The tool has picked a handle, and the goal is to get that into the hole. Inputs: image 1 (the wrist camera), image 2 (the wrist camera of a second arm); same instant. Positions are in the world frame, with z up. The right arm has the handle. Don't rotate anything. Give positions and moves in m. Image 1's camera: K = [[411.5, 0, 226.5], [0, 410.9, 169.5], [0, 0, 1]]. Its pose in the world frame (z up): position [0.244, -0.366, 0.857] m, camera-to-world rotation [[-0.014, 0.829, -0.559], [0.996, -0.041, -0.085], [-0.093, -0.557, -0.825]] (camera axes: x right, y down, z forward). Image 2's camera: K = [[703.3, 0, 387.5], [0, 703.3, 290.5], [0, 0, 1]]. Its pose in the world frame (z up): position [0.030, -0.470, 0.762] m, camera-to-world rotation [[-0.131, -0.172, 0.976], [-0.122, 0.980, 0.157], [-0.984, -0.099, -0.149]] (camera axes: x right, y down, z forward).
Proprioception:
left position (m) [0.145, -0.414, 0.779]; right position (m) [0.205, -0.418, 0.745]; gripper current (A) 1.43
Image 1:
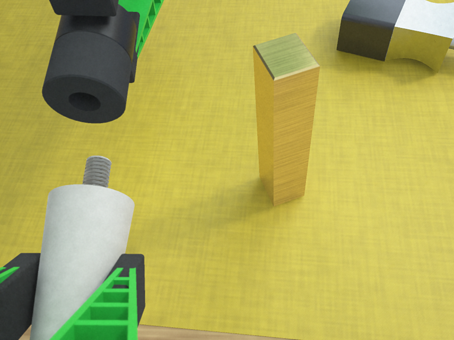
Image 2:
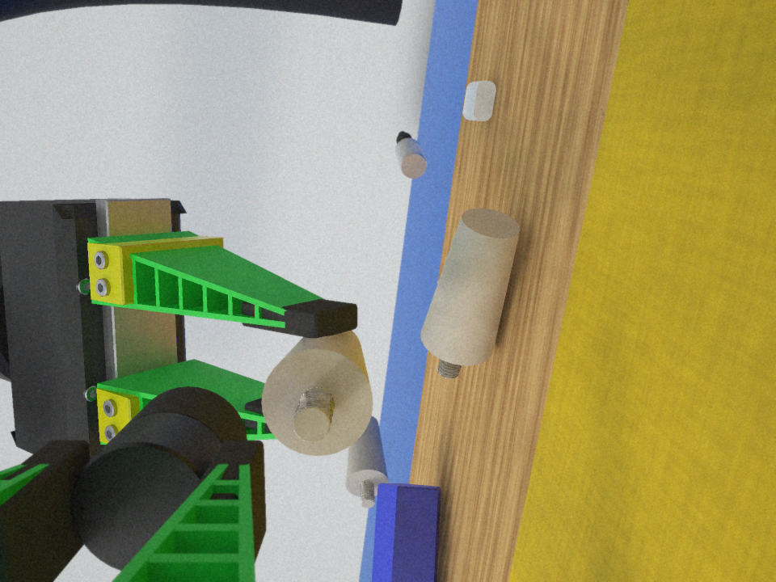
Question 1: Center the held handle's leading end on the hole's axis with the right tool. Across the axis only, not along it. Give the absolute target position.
[0.208, -0.414, 0.768]

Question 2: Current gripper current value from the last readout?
1.43 A
